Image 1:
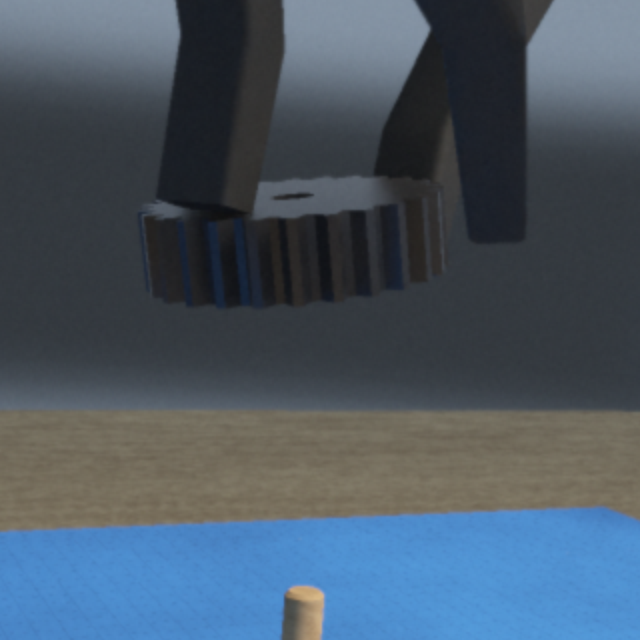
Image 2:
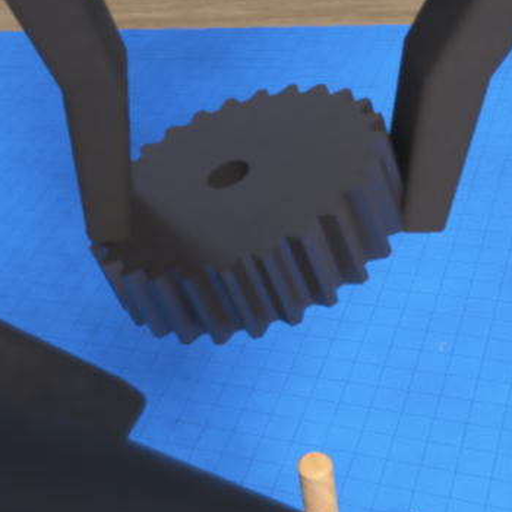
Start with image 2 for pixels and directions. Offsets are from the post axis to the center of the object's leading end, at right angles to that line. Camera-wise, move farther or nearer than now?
Nearer
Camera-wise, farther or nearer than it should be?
Farther
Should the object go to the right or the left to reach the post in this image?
The right
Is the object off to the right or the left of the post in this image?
The left
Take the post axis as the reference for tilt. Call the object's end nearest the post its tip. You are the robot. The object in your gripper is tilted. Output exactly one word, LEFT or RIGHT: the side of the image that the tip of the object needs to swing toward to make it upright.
LEFT
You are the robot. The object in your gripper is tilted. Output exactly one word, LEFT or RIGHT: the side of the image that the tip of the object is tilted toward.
RIGHT
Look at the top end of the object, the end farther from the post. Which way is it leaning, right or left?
Left
